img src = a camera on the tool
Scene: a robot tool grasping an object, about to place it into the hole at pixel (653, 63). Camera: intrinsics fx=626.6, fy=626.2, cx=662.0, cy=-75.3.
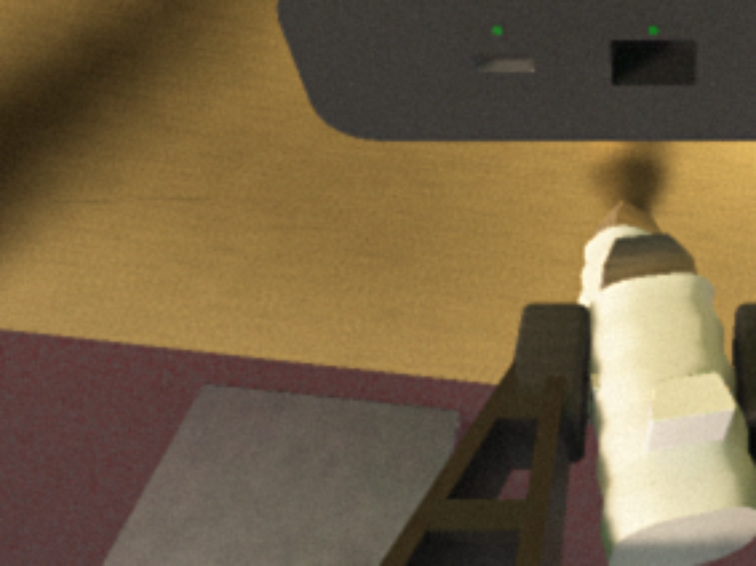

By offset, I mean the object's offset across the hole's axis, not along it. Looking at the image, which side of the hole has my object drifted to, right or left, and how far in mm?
Left, 2 mm

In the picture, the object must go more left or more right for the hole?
More right

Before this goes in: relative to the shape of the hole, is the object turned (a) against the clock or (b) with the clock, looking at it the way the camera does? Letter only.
b

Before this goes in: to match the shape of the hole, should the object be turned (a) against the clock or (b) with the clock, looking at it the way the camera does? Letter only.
a

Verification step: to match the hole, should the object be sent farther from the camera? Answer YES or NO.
NO

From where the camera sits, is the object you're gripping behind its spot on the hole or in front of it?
Behind

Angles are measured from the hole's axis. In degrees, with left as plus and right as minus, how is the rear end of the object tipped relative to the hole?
-10°

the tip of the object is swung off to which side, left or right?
left

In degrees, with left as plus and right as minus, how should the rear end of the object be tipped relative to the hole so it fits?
+10°

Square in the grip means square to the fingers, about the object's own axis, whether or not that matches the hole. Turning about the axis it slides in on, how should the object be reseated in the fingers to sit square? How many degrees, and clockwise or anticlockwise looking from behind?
7 degrees anticlockwise
